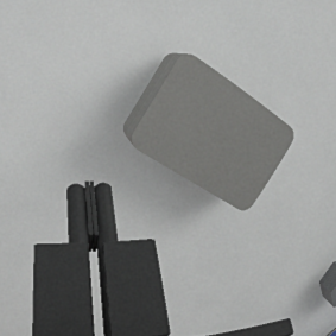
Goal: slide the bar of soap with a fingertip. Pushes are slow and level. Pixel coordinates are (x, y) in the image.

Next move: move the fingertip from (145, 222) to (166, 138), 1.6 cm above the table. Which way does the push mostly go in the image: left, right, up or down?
up

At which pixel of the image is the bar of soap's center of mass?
(211, 132)

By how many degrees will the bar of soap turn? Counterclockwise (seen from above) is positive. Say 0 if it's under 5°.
-20
